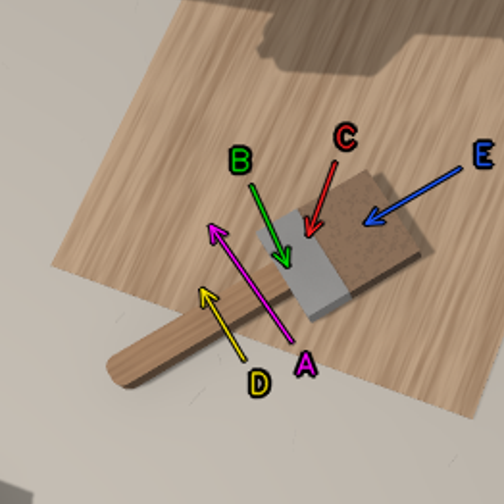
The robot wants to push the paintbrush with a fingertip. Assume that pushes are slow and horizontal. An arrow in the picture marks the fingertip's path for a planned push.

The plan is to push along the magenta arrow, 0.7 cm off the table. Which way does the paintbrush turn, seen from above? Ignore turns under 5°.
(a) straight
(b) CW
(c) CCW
b
